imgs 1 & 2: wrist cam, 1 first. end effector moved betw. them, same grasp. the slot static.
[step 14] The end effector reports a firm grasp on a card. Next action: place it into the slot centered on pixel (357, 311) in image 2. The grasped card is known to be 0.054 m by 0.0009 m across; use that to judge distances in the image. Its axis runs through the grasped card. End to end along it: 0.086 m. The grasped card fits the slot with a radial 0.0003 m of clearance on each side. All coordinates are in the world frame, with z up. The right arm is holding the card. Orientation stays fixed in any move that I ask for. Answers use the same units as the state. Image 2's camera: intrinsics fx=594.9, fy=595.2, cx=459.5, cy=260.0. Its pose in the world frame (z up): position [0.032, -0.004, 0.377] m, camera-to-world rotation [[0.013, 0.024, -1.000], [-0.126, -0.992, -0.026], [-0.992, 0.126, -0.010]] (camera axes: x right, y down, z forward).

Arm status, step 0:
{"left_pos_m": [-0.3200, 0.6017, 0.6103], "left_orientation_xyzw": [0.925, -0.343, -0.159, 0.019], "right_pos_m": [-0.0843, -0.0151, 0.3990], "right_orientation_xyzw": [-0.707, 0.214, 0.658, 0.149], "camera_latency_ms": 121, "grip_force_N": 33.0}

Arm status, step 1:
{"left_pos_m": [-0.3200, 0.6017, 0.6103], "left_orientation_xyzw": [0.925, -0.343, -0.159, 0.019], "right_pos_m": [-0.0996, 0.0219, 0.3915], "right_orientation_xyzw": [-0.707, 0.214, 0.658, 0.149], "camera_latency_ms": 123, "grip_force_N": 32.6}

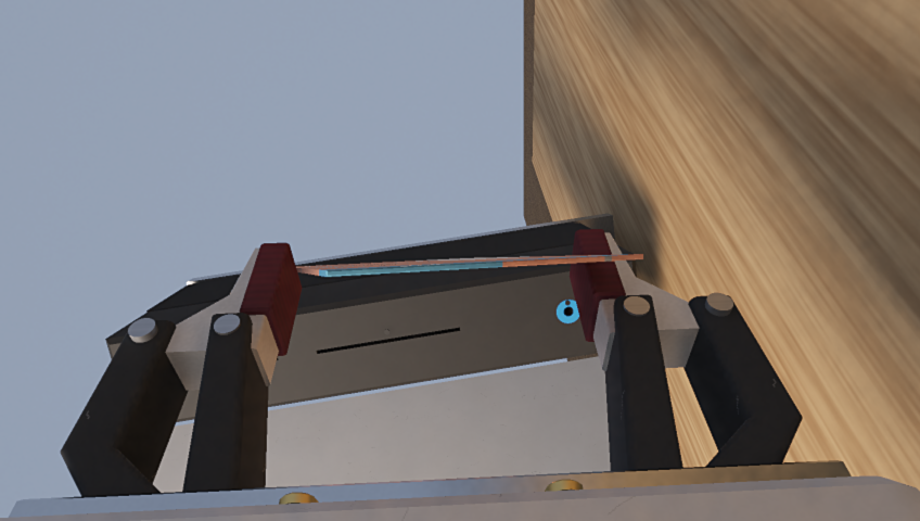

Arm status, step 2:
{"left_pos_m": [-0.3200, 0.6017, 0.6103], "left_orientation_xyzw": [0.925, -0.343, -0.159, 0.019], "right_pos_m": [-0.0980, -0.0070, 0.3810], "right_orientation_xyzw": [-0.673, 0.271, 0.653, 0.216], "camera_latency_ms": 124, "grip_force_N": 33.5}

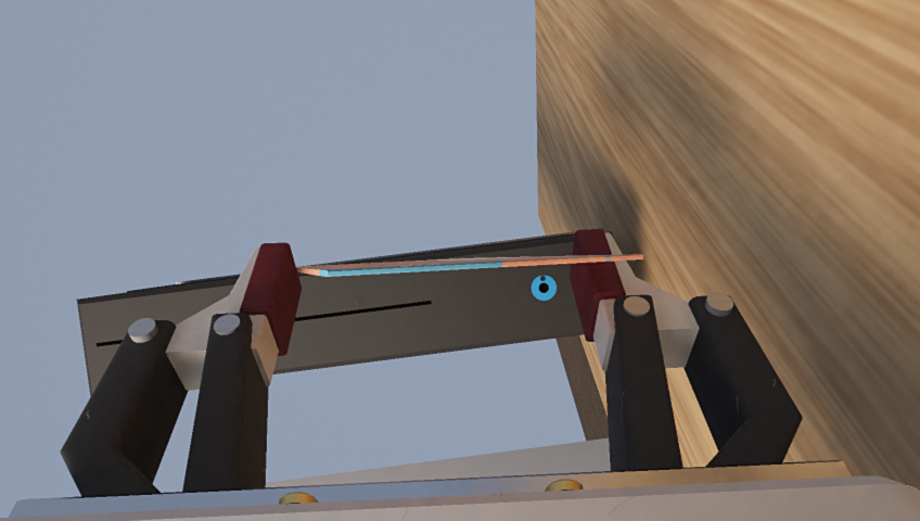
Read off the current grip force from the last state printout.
33.5 N
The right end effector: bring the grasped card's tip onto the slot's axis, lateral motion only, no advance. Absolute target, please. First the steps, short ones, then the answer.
Now at [-0.0980, -0.0070, 0.3810]
Move by [0.0000, -0.0169, 0.0164]
x: -0.0980 + 0.0000 = -0.0980
y: -0.0070 - 0.0169 = -0.0239
z: 0.3810 + 0.0164 = 0.3974
Final answer: [-0.0980, -0.0239, 0.3974]
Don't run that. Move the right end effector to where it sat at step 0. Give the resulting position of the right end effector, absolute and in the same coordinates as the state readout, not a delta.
[-0.0843, -0.0151, 0.3990]
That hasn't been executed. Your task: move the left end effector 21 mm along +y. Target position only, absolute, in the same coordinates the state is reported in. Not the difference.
[-0.3200, 0.6227, 0.6103]
